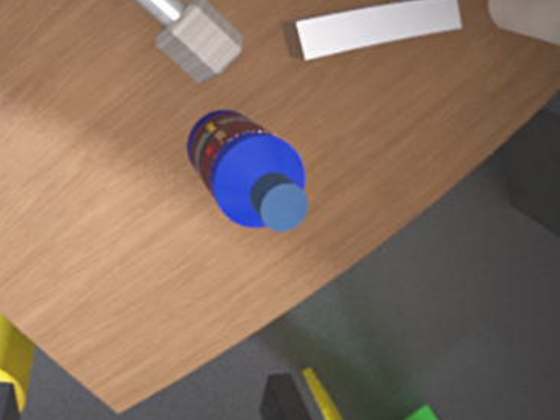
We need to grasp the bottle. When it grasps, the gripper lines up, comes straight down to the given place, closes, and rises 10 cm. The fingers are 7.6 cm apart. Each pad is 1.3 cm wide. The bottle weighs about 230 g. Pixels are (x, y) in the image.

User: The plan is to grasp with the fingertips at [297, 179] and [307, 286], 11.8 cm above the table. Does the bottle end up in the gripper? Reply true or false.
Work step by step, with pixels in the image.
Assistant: Way in: a finger hits the bottle at [297, 192].
Answer: false
